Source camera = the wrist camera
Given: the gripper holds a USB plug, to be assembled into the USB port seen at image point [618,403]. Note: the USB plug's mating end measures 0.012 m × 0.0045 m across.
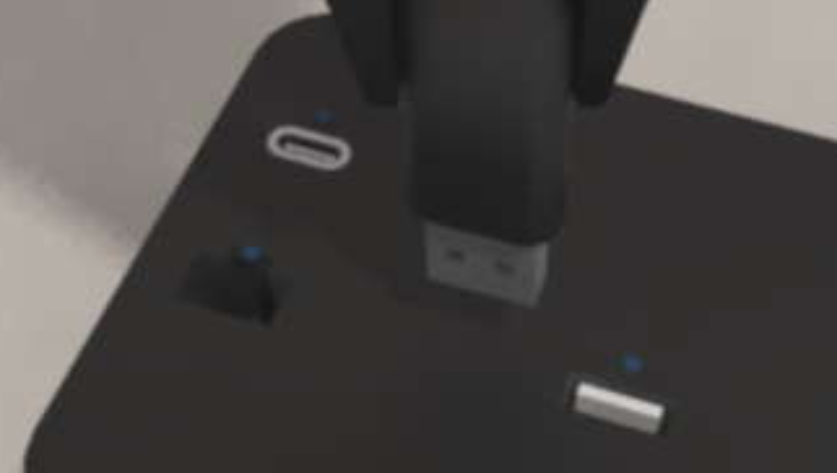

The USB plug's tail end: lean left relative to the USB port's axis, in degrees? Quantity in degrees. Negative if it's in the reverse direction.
0
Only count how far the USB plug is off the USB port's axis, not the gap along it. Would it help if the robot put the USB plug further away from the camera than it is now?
No
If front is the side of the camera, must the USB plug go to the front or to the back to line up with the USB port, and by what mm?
To the front, 7.6 mm.
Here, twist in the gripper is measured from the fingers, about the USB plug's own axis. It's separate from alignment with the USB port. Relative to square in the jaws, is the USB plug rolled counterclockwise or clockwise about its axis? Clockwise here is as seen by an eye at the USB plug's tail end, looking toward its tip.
Clockwise
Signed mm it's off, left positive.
15.4 mm
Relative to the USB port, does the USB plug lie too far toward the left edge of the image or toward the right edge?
It lies too far toward the left edge.
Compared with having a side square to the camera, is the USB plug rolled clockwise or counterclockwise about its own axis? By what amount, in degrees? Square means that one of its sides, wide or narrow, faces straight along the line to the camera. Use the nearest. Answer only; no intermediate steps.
Clockwise, 18°
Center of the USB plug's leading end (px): (486, 277)
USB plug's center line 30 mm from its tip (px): (486, 77)
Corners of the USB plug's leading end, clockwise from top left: (440, 247), (546, 275), (533, 308), (427, 279)
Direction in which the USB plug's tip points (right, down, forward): [0.00, 0.48, 0.87]
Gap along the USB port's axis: 11.5 mm
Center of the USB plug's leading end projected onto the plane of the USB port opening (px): (486, 337)
